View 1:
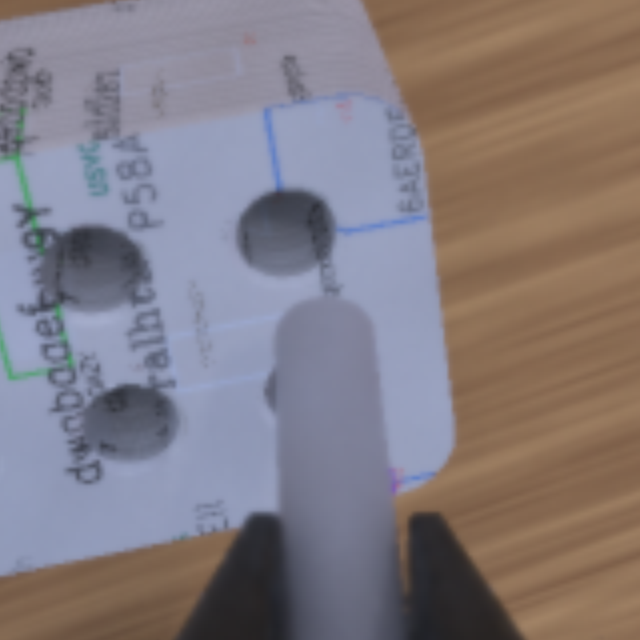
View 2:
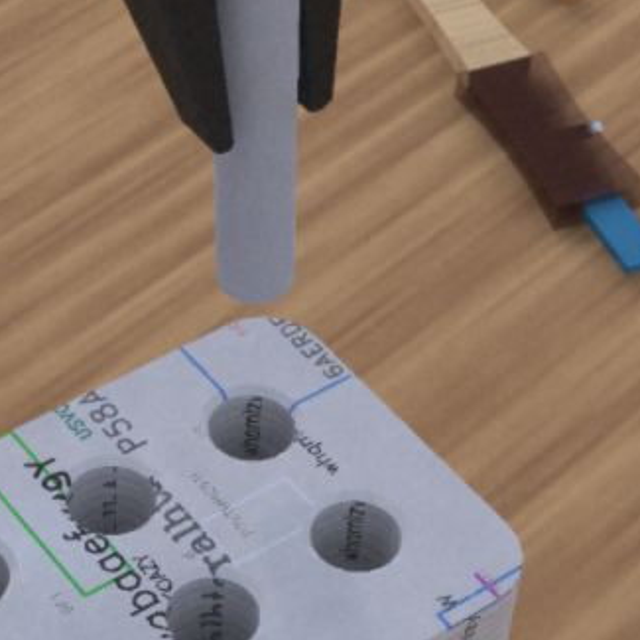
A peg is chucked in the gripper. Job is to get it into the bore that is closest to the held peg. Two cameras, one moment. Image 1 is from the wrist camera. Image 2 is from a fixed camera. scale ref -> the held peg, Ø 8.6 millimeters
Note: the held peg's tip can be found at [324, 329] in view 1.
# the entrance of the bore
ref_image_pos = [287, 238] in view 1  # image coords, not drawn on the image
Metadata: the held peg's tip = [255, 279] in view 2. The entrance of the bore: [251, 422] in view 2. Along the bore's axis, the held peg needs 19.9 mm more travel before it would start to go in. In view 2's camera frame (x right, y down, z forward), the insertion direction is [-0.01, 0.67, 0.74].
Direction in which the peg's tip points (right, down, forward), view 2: [0.04, 0.59, 0.81]
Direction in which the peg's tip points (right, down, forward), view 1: [-0.06, -0.48, 0.87]
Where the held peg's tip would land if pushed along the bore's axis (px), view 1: [297, 212]
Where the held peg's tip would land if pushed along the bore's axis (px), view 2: [247, 402]
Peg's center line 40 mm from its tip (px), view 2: [254, 8]
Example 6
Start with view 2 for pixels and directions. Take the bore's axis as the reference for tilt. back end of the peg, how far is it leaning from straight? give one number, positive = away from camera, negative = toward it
-6°
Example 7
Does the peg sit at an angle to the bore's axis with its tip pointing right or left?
Right
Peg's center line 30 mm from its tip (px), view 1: [343, 614]
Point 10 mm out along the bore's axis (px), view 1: [298, 294]
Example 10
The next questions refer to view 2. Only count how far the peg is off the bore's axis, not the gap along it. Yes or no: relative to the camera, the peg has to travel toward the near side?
Yes
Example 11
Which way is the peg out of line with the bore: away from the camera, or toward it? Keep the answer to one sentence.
It is out of line away from the camera.
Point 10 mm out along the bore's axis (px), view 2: [255, 362]
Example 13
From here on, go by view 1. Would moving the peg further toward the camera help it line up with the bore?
No
